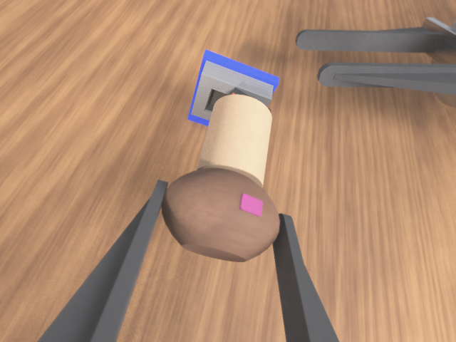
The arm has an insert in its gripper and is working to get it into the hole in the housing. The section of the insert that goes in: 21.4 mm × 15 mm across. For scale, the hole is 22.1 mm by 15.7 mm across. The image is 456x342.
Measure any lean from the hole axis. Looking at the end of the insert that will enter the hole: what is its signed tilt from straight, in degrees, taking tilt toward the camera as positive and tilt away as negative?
4°

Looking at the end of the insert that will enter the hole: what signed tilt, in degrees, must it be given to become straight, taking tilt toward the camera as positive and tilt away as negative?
-4°

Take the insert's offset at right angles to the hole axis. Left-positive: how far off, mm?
-7.7 mm

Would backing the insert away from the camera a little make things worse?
No

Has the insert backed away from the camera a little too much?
No

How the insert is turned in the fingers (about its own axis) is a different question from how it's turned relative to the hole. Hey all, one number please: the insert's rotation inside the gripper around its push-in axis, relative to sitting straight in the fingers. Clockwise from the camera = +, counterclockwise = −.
16°

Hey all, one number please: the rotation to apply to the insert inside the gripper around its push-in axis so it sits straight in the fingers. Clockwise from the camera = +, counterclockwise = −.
-16°

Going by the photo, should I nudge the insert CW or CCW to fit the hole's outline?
Nudge it 16° CCW.
